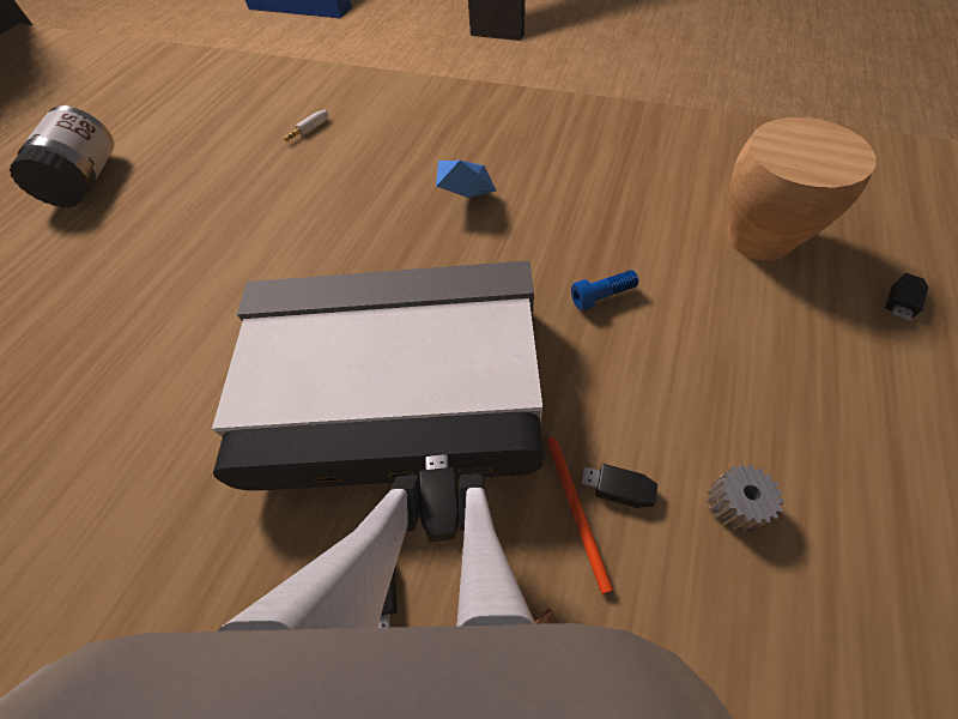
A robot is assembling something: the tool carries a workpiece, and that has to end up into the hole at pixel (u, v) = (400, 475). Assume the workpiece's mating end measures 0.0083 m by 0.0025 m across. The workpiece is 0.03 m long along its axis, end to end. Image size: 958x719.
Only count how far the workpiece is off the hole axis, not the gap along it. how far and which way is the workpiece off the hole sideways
13.3 mm right
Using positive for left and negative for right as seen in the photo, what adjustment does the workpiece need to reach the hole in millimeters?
+13.3 mm
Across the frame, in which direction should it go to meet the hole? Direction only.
left
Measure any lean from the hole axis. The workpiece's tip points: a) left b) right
a
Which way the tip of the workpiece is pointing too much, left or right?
It points too much to the left.
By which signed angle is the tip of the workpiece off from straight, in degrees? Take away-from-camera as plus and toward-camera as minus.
+11°
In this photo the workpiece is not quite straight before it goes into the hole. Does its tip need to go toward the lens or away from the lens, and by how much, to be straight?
Toward the lens, 11°
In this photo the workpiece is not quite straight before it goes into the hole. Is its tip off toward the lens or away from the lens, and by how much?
Away from the lens, 11°
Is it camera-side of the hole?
Yes.
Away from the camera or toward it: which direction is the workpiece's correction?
Away from the camera.
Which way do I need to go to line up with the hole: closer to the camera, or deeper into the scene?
Deeper into the scene.
